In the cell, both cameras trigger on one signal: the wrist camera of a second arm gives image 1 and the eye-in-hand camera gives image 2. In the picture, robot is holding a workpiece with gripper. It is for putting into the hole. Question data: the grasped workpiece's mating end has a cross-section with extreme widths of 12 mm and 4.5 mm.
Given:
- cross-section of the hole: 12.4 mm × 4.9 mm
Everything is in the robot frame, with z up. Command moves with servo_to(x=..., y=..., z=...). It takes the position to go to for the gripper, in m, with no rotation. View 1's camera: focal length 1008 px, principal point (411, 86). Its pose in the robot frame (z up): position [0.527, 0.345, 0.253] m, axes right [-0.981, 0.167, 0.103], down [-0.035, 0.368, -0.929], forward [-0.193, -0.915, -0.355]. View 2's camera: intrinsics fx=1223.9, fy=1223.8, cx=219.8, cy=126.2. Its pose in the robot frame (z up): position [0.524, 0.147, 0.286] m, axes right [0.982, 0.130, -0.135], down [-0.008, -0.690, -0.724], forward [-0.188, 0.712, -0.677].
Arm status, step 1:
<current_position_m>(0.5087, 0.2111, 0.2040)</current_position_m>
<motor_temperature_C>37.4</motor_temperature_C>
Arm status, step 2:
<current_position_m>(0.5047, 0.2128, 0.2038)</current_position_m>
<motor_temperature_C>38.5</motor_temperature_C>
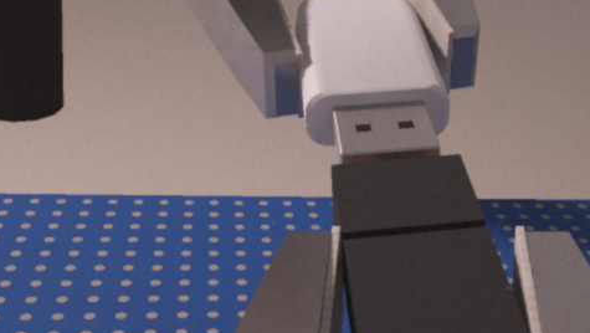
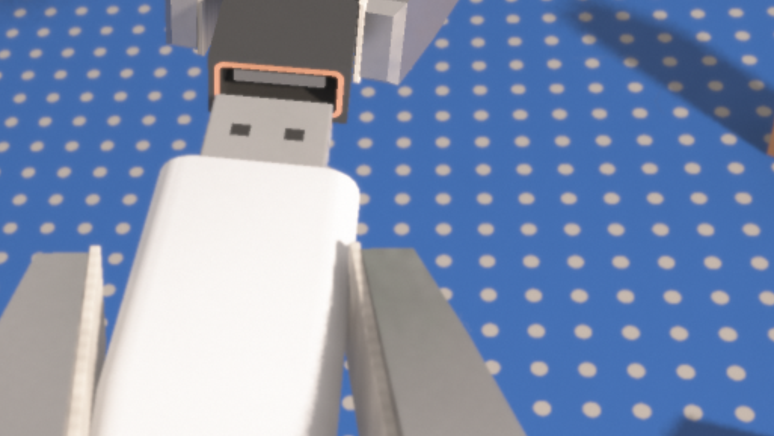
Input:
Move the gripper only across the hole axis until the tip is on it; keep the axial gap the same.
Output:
servo_to(x=0.5047, y=0.2128, z=0.2038)
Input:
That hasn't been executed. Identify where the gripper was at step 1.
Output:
(0.5087, 0.2111, 0.2040)
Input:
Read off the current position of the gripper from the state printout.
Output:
(0.5047, 0.2128, 0.2038)
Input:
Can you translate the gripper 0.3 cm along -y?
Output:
servo_to(x=0.5047, y=0.2098, z=0.2038)
